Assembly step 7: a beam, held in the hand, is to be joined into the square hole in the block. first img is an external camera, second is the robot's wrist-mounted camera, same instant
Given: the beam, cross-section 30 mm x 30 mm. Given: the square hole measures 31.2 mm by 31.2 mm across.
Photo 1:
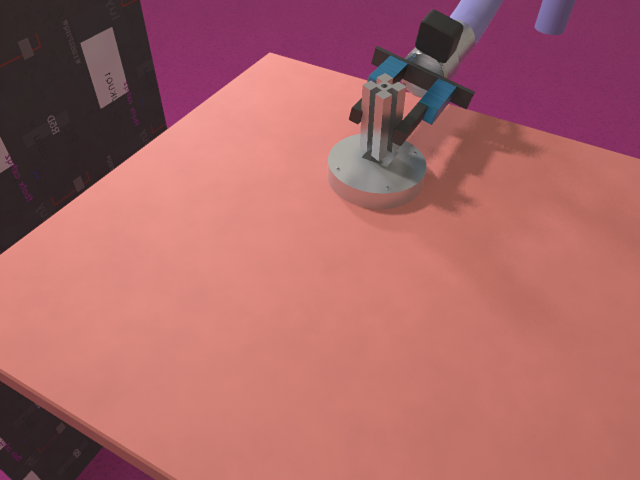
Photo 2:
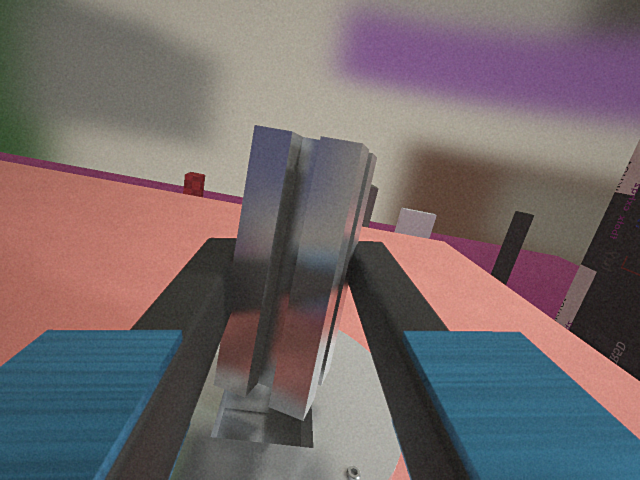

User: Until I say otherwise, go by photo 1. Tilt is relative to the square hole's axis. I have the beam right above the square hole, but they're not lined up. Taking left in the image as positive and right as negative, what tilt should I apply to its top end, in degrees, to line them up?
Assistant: -2°
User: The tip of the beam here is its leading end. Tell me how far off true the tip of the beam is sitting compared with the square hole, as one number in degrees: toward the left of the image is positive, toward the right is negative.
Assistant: -2°
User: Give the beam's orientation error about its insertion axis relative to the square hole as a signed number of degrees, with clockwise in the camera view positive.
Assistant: 21°
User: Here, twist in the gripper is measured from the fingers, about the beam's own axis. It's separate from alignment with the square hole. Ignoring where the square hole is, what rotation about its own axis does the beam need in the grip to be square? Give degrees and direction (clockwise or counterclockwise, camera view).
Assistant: 20° counterclockwise
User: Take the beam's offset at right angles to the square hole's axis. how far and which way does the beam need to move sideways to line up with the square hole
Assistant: 2 mm right
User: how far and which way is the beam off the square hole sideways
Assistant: 2 mm left
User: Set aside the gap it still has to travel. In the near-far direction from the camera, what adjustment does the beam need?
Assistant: Move it farther from the camera.
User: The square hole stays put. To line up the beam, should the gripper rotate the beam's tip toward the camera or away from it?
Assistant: Rotate the tip 6° toward the camera.
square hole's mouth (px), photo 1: (380, 154)
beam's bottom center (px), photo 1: (379, 147)
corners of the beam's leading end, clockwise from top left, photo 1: (359, 146), (380, 134), (399, 148), (378, 161)
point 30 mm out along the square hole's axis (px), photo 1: (383, 131)
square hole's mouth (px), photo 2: (267, 402)
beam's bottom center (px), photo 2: (276, 376)
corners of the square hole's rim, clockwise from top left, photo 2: (230, 366), (310, 377), (313, 448), (210, 437)
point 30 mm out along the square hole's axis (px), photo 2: (282, 328)
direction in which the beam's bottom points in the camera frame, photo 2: [-0.20, 0.96, 0.18]
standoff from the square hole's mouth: 10 mm
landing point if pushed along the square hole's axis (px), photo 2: (272, 399)
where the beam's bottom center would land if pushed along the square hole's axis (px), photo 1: (378, 155)
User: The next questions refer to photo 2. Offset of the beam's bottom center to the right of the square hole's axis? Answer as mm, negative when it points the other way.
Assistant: 1
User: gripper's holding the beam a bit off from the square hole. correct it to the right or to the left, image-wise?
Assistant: to the left
